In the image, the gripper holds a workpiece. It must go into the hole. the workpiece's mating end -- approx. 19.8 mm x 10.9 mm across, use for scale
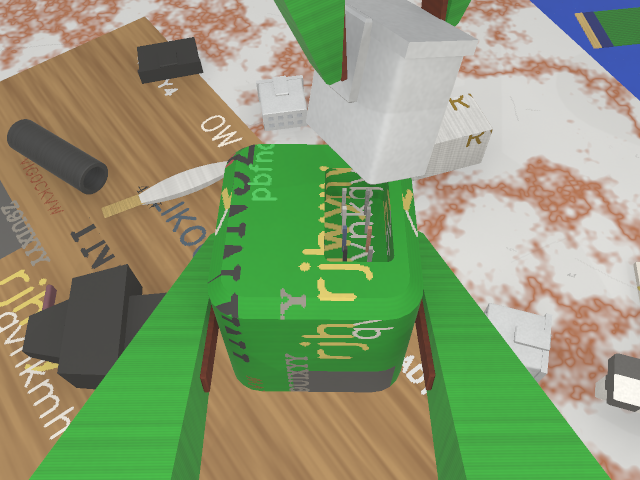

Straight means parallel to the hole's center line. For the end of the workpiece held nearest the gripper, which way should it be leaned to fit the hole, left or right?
left
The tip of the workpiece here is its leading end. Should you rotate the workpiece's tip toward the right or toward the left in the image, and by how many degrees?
Toward the right, 8°
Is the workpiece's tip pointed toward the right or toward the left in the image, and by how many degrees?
Toward the left, 8°
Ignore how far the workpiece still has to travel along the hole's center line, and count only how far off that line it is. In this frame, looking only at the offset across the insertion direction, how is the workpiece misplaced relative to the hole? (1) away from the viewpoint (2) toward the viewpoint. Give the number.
1
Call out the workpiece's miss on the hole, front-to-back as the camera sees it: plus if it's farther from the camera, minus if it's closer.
+4.6 mm
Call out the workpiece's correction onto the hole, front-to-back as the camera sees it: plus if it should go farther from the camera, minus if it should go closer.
-4.6 mm
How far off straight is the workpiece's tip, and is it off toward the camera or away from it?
17°, toward the camera
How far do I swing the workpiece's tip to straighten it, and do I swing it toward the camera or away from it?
17°, away from the camera
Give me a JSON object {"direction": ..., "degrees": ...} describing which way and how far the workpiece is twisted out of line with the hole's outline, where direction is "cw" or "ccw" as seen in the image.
{"direction": "ccw", "degrees": 29}
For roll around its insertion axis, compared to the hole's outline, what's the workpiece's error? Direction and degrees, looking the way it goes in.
Counterclockwise 29°
